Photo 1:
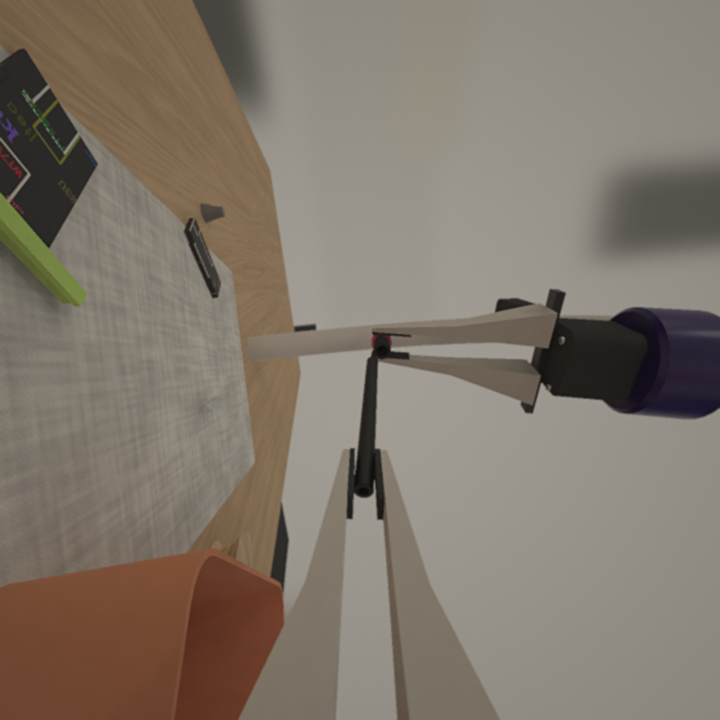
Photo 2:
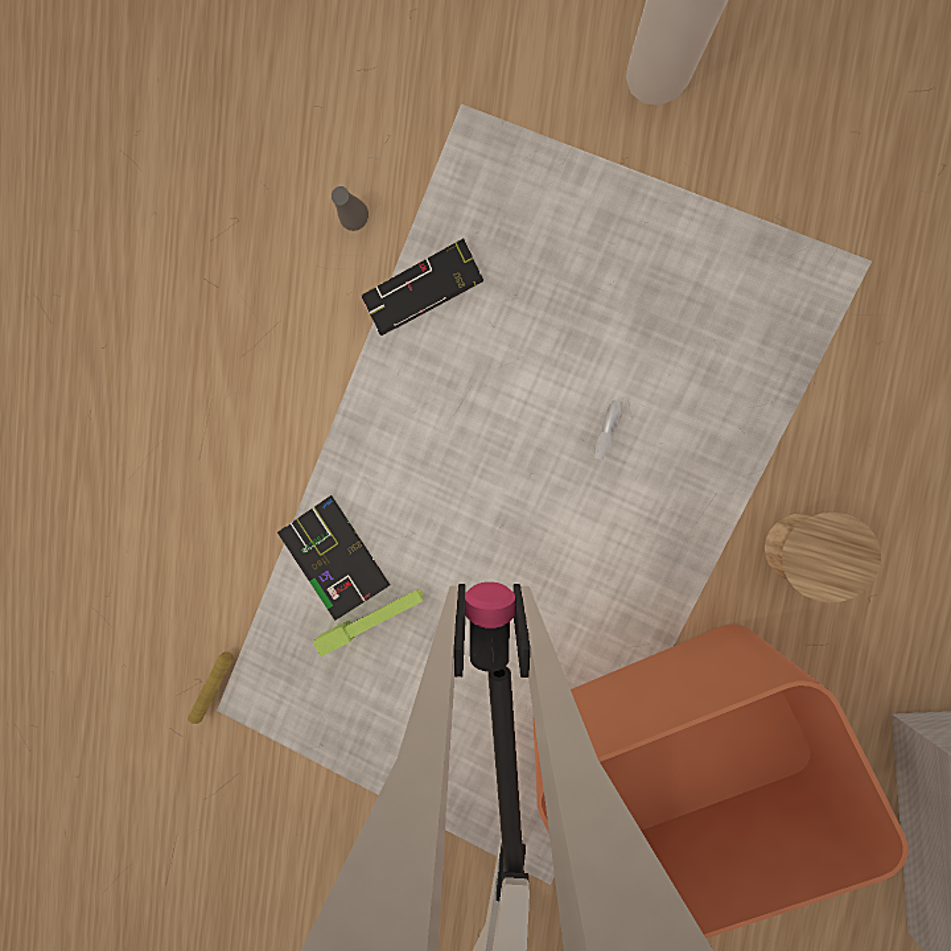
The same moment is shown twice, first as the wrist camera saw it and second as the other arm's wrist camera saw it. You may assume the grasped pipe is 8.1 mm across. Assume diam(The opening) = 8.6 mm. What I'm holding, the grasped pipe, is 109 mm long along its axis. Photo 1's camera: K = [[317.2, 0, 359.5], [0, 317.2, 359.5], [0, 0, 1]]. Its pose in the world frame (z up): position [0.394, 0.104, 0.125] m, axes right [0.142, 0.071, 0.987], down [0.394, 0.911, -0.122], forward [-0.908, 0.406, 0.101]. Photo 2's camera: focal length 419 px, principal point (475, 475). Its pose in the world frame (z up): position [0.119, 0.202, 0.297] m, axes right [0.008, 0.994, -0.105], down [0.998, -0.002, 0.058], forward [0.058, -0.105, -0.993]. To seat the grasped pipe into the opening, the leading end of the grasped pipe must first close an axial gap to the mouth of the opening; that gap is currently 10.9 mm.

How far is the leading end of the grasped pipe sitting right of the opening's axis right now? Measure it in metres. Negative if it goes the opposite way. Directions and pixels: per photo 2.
+0.0033

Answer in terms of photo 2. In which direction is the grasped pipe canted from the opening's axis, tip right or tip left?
left

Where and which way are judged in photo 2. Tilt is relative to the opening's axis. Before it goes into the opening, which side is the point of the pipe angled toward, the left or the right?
It's angled toward the left.

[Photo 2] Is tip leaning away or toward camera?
toward

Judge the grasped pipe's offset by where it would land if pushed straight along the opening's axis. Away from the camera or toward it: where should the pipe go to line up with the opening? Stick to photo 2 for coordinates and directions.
Toward it

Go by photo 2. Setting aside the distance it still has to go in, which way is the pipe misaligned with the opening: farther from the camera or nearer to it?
Farther
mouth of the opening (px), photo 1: (382, 351)
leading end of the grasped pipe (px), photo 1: (372, 361)
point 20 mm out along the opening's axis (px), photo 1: (383, 362)
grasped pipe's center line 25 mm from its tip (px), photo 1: (371, 379)
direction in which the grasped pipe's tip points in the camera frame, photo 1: [0.07, -0.45, 0.89]
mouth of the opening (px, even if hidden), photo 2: (489, 658)
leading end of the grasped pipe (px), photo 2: (499, 672)
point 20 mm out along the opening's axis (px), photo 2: (489, 710)
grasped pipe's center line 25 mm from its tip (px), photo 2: (503, 730)
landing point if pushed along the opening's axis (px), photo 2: (499, 645)
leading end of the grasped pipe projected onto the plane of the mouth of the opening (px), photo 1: (372, 355)

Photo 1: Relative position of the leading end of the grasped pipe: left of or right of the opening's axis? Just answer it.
left

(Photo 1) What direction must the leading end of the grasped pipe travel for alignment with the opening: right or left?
right
